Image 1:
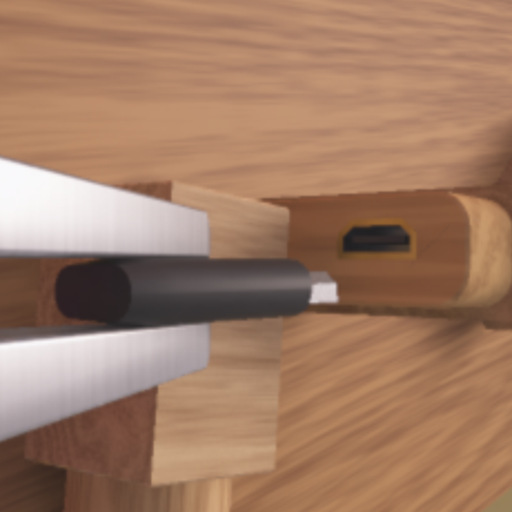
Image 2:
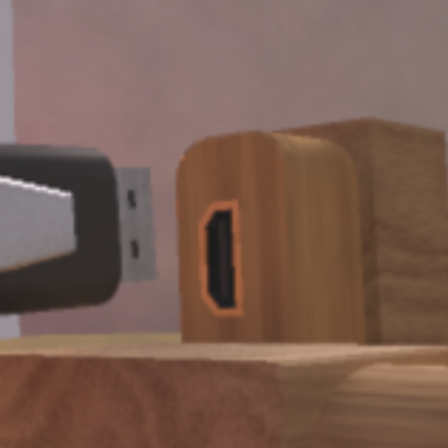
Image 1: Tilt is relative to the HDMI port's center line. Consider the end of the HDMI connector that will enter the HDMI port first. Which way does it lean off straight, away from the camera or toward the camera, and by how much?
Toward the camera, 2.8°
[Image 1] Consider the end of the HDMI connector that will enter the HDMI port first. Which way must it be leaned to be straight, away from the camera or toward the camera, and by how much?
Away from the camera, 2.8°
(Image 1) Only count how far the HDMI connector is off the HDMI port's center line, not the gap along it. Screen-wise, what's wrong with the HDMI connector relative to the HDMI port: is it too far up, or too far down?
It's too far down on the screen.
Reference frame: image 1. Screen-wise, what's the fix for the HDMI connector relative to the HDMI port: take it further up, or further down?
Take it further up on the screen.
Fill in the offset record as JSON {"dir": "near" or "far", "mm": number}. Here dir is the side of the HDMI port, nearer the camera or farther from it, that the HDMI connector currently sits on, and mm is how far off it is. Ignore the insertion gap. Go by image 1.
{"dir": "near", "mm": 4.1}
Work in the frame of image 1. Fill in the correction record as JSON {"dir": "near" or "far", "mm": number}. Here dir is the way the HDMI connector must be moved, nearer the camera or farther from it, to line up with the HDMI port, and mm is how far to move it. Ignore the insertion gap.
{"dir": "far", "mm": 4.1}
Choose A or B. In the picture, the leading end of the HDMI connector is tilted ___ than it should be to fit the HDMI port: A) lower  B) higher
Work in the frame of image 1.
B
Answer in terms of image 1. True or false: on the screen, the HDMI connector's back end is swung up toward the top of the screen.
False
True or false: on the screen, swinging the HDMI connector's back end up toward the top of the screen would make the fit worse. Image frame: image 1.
False
